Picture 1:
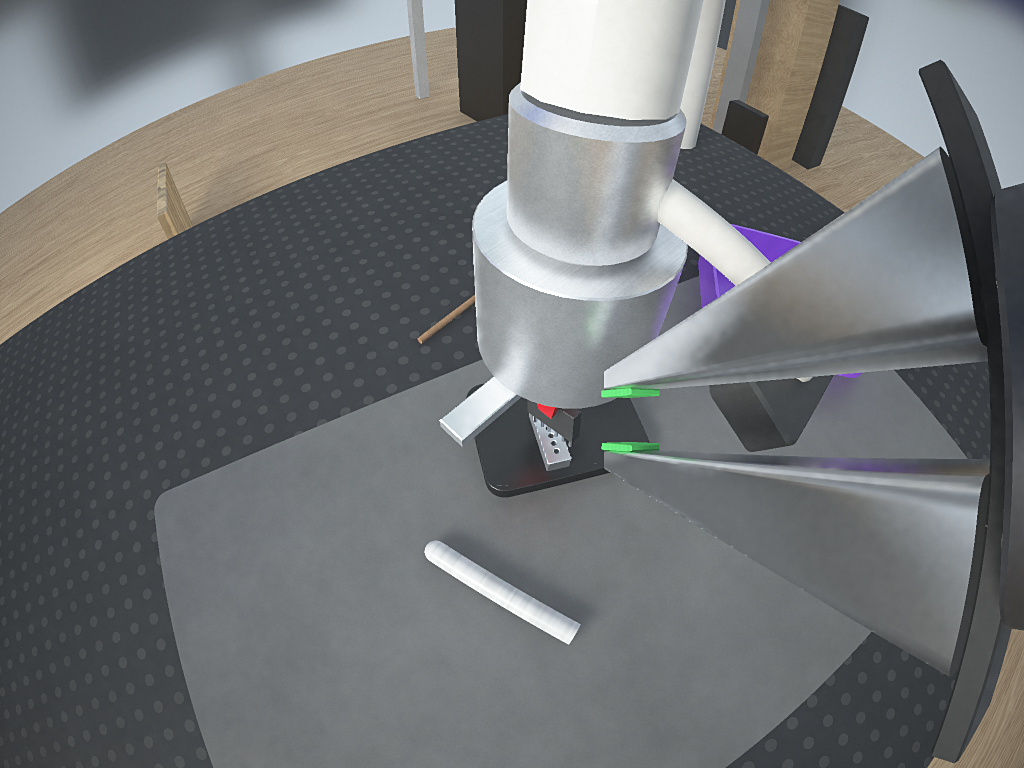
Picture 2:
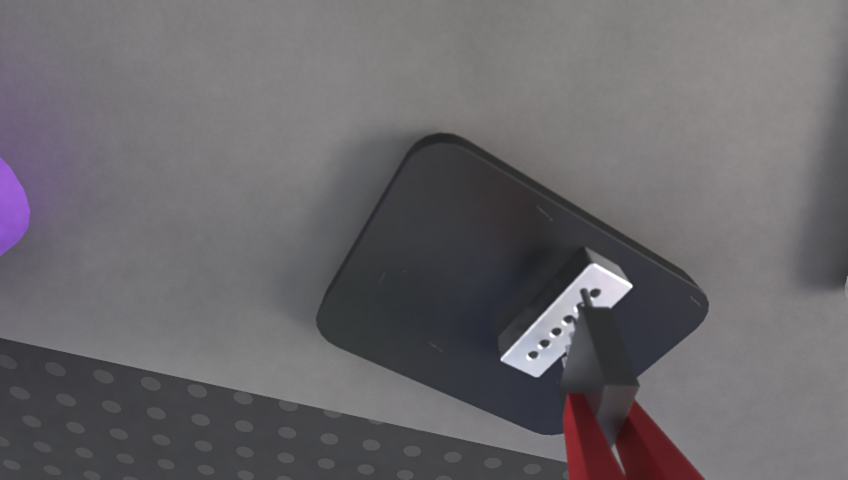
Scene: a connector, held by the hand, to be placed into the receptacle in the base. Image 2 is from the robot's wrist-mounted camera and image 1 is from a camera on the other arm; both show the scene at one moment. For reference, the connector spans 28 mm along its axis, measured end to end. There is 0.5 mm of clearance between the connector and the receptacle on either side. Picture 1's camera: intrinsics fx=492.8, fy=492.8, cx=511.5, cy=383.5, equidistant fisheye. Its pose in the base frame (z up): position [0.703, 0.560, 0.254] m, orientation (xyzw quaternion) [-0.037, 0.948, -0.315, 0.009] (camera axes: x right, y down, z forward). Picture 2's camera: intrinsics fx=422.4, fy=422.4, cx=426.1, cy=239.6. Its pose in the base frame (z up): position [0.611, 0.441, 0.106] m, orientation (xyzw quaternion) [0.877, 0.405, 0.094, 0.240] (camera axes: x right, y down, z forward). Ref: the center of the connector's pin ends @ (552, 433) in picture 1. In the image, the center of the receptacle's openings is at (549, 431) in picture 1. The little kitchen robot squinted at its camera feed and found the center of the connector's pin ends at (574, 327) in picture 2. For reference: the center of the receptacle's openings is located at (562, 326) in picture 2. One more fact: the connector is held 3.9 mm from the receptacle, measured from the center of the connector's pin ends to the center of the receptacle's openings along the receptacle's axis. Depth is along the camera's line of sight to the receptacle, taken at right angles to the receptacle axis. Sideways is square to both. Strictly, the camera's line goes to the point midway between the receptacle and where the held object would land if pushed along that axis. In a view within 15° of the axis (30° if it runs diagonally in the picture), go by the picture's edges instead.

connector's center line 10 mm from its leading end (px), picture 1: (553, 421)
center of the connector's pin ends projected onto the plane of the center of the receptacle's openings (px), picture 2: (570, 317)
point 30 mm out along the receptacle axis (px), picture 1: (553, 401)

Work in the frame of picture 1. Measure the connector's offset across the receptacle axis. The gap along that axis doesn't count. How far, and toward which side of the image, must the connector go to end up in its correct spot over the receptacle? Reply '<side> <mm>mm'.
left 1.7mm

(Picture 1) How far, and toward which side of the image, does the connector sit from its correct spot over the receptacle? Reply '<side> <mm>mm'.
right 1.7mm

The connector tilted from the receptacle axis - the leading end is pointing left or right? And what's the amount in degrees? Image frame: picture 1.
4° right

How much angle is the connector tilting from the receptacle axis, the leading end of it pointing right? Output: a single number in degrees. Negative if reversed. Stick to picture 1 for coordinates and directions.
4

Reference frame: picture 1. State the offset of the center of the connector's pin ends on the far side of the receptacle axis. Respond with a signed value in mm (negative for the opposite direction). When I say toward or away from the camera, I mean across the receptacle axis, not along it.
-3.0

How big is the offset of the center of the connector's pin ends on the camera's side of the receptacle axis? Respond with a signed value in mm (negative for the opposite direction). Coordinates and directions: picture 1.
3.0
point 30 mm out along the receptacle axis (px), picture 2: (599, 424)
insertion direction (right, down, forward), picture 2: [0.03, -0.50, 0.87]

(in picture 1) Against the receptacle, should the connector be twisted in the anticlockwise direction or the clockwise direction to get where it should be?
clockwise

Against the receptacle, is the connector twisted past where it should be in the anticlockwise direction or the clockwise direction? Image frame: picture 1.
anticlockwise
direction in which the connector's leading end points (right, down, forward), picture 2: [0.07, -0.59, 0.80]
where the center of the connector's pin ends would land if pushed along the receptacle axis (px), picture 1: (552, 436)

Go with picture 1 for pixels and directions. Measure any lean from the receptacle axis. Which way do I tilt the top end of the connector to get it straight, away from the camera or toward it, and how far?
Toward the camera, 6 degrees

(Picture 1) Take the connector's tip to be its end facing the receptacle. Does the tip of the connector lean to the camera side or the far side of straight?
It leans to the camera side, by 6°.
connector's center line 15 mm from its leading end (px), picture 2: (588, 377)

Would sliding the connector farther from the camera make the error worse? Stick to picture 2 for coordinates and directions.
No

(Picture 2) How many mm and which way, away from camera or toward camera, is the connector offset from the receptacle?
2.2 mm toward the camera.

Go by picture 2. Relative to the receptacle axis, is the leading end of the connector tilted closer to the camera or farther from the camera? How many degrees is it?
5° closer

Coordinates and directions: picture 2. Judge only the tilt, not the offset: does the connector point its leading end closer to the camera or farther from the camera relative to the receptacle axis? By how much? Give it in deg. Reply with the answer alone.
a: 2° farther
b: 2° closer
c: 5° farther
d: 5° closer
d
